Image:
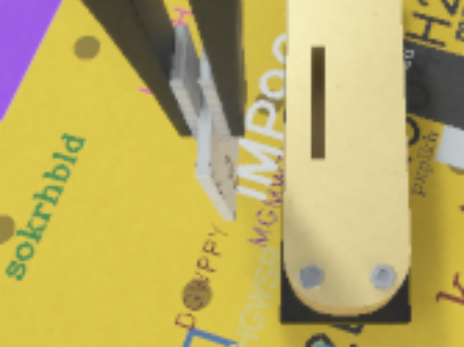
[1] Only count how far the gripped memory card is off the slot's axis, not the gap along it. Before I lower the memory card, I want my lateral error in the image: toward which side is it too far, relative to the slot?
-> The left.

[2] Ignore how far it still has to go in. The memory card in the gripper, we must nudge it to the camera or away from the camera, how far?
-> Away from the camera, 10 mm.

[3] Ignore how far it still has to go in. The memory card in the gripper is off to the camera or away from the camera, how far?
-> To the camera, 10 mm.
